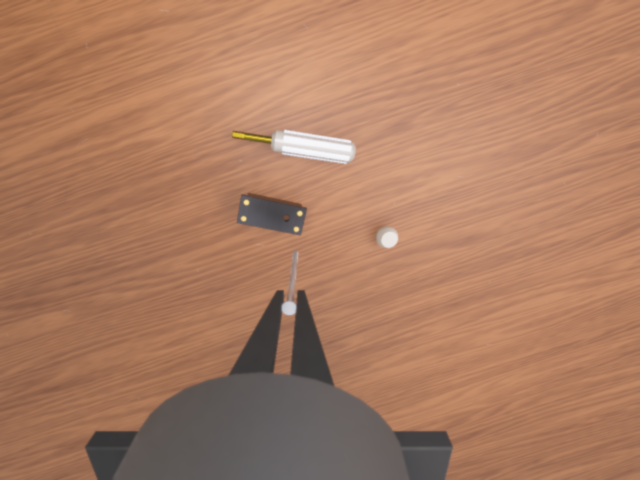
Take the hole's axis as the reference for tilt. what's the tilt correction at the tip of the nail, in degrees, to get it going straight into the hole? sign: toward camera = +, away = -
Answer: -4°
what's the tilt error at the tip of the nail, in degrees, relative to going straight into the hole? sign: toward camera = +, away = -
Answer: +4°
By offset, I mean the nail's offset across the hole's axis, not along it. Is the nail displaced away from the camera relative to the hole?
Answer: Yes
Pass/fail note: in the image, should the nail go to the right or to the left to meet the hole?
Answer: To the left
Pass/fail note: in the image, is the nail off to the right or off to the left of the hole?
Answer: Off to the right
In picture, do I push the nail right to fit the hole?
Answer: No
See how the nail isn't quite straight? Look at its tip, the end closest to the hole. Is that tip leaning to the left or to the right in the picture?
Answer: Right
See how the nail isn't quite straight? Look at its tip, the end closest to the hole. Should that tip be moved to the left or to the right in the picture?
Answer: Left
